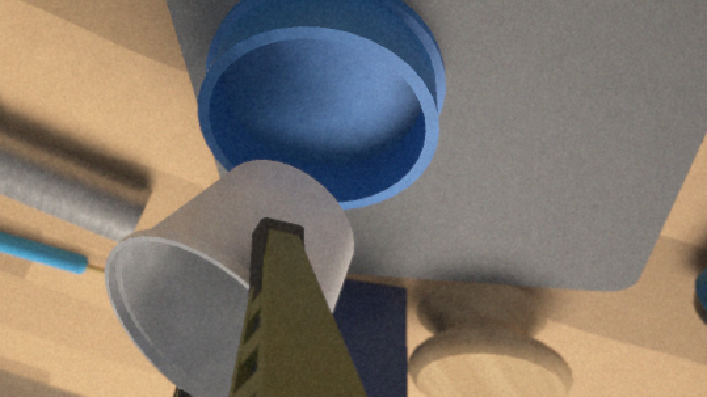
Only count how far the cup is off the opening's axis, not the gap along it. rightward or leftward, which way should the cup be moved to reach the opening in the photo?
rightward
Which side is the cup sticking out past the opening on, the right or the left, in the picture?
left
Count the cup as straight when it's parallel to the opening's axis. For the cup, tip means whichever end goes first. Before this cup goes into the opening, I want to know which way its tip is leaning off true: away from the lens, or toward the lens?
Away from the lens
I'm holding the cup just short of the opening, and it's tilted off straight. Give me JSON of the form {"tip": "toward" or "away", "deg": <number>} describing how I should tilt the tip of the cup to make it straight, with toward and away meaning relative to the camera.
{"tip": "toward", "deg": 7}
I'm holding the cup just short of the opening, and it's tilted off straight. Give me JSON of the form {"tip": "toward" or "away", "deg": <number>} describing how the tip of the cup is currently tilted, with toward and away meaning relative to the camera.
{"tip": "away", "deg": 7}
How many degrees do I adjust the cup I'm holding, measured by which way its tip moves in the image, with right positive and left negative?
-19°
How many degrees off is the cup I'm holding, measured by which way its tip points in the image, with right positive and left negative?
19°
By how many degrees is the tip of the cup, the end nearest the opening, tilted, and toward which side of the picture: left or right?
19° to the right
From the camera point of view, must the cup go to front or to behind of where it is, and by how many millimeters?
To front, 18 mm
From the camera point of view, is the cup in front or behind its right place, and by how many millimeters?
Behind, 18 mm
